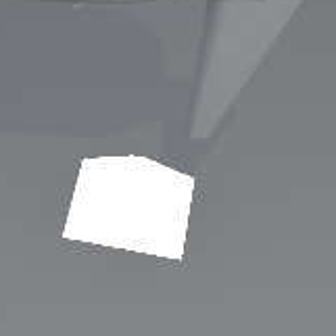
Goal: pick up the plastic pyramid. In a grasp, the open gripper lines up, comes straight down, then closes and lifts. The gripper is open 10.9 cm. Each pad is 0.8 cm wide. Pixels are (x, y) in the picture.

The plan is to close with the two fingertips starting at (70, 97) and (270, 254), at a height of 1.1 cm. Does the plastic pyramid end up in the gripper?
No
